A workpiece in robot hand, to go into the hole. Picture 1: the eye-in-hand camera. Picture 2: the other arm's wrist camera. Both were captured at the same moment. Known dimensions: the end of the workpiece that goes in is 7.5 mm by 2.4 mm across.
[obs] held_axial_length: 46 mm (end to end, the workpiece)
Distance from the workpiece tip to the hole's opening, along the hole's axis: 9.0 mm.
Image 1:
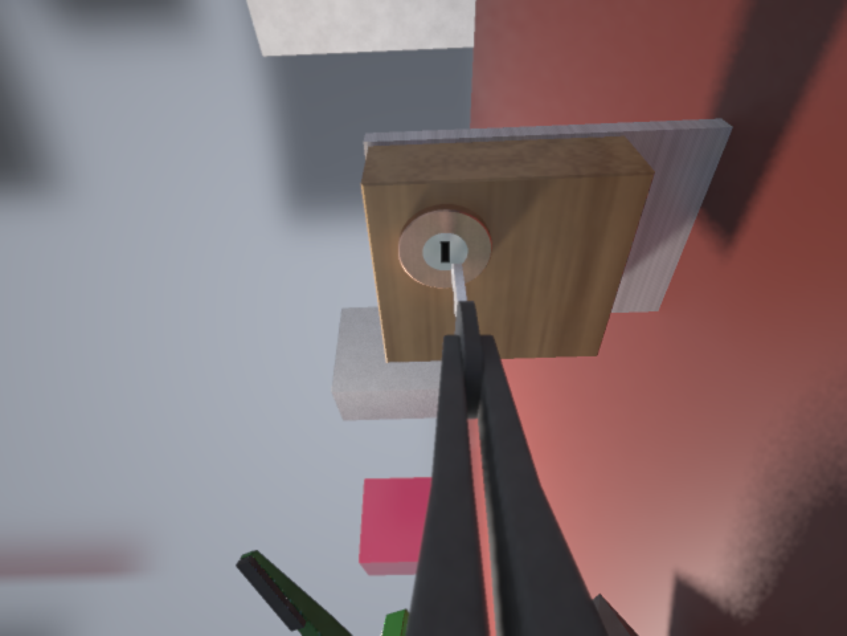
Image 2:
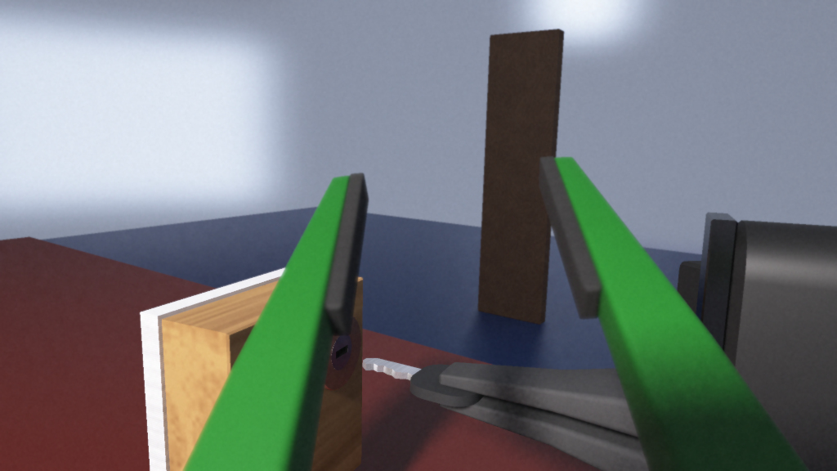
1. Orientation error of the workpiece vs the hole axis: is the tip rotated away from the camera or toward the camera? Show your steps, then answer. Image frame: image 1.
If it were straight, the workpiece would be seen about 37° from end-on
It's seen about 39° from end-on
Its tail end leans 39 - 37 = 2° away from the camera, so its tip points toward the camera
So: toward

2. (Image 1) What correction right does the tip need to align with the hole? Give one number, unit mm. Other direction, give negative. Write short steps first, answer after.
Tip at [455, 267], hole at [445, 252]
Gap along the axis ≈ 9.0 mm
Pushed straight in, it lands at [454, 249]
Its miss has a component of 9.3 px right
Scale that way ≈ 3.37 px/mm
Offset = 9.3 / 3.37 = 2.8 mm
So: -2.8

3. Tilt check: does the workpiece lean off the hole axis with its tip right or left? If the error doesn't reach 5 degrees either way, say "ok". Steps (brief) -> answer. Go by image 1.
Tip at [455, 267]
30 mm back along its center line: [465, 347]
If it were straight, that would be at [463, 344]
The difference has a component of 1.7 px right
At about 4.28 px/mm, that's 1.7 / 4.28 = 0.4 mm
Its tail end leans asin(0.4 / 30) = 1° that way, so its tip points left
So: ok

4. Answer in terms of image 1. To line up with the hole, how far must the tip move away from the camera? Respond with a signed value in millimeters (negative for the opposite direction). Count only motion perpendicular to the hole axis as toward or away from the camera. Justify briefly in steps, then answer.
Image 1: tip at [455, 267], hole at [445, 252]
Image 2: tip at [364, 362], hole at [341, 351]
Let g be the gap along the axis, d the offset away from image 1's camera, and s the offset to the right in image 1
s ≈ 2.7 mm
In image 1 it looks 4.4 mm out along the axis: 0.57 g + 0.82 d - 0.01 s = 4.4
In image 2 it looks 8.8 mm out along the axis: 0.86 g - 0.44 d + 0.25 s = 8.8
Solving: g = 9.0 mm, d = -0.9 mm
So: 0.9

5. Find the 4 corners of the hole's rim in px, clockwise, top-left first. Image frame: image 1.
[440, 241], [449, 240], [449, 262], [440, 263]

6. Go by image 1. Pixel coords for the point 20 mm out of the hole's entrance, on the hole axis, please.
[448, 295]

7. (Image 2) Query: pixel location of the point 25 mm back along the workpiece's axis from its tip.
[426, 378]

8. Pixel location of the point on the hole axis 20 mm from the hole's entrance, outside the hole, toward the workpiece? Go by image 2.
[389, 362]

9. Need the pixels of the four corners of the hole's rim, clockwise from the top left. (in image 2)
[335, 351], [347, 344], [347, 351], [335, 359]

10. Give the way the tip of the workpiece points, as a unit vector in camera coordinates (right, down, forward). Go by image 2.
[-0.89, -0.12, 0.45]

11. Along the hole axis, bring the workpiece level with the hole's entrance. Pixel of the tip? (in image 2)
[343, 357]
